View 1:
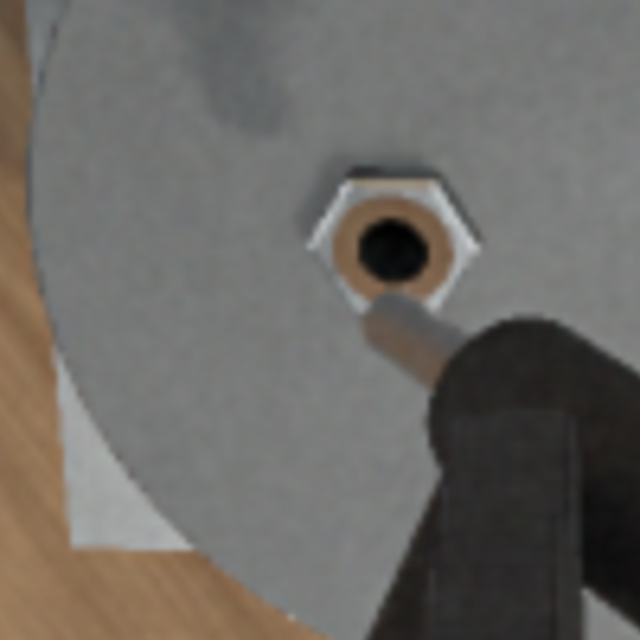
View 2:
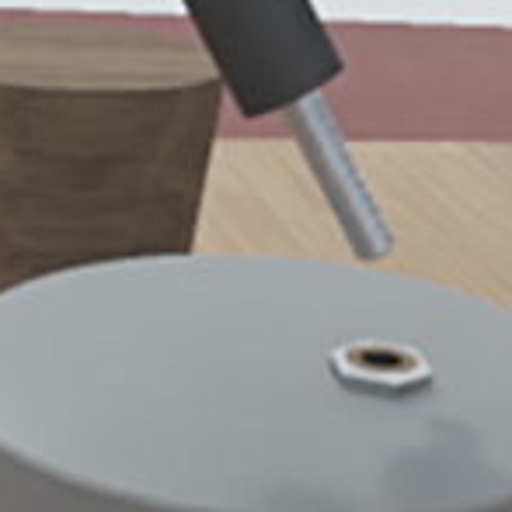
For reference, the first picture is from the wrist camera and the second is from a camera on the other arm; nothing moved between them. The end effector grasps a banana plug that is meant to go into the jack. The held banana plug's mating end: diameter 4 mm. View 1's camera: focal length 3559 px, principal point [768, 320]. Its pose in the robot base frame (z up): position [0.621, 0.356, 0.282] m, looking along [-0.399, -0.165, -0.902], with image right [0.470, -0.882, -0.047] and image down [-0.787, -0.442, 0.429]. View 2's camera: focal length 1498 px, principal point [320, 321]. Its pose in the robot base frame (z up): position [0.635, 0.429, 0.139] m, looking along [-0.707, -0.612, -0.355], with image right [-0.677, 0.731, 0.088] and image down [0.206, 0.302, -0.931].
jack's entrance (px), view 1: [392, 251]
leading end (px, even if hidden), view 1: [389, 320]
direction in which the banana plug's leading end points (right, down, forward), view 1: [-0.48, -0.28, 0.83]
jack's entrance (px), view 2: [381, 359]
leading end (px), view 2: [378, 254]
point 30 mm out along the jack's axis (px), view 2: [414, 64]
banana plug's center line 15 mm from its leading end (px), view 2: [308, 119]
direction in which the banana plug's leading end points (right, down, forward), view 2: [0.45, 0.84, 0.30]
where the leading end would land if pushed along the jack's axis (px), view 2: [367, 358]
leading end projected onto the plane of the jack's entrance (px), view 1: [414, 243]
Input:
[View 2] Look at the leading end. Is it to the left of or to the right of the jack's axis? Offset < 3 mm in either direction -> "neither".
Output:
neither
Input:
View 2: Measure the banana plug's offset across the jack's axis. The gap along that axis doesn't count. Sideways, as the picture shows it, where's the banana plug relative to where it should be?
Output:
Too far left
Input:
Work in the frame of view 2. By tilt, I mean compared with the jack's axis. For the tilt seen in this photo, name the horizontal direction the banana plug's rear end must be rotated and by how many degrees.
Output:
Right, 32°
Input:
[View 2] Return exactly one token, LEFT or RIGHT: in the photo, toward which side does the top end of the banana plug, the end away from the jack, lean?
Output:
LEFT
